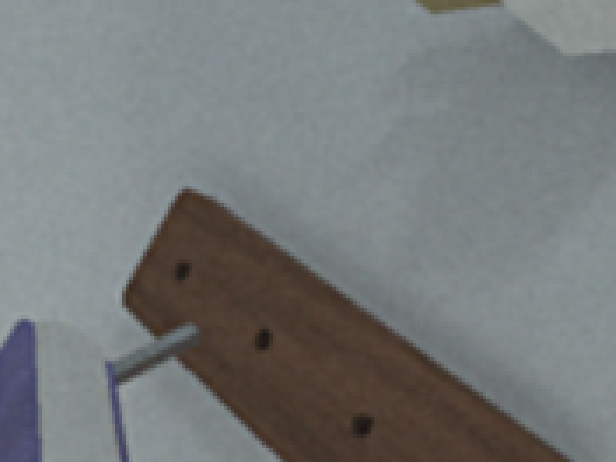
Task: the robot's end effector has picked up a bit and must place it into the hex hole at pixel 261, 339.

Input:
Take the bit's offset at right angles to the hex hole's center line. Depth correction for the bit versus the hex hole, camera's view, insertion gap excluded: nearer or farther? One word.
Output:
farther

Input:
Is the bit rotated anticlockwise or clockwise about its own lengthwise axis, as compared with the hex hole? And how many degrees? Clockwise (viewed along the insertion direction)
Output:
Hard to tell from this view: somewhere between 16° clockwise and 32° anticlockwise. I'd look again from closer, or from another side.

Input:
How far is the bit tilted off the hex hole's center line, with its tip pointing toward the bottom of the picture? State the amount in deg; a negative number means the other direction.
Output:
-31

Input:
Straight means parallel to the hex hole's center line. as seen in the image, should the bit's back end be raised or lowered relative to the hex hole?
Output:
it should be raised.

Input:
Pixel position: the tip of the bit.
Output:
[192, 334]

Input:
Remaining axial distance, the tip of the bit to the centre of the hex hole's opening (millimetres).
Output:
28.1 mm

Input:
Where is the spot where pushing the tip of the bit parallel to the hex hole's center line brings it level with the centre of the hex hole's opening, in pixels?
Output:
[297, 366]
